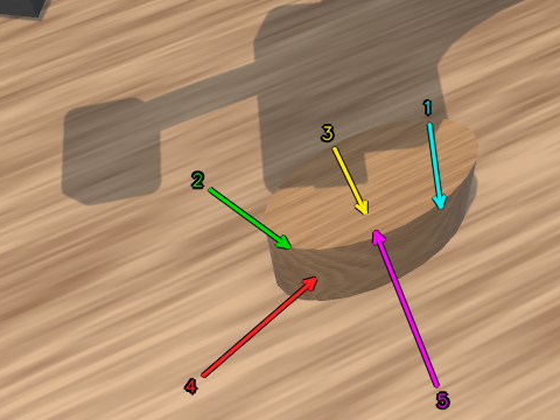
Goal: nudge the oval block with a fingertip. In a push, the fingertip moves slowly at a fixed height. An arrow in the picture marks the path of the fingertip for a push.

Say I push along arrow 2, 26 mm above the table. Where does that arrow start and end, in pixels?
From (210, 189) to (287, 246)

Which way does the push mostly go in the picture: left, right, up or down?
right

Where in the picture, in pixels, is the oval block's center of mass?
(373, 210)

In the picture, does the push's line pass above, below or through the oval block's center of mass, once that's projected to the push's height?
Below it

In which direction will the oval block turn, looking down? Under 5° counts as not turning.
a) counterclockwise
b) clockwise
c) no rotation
a
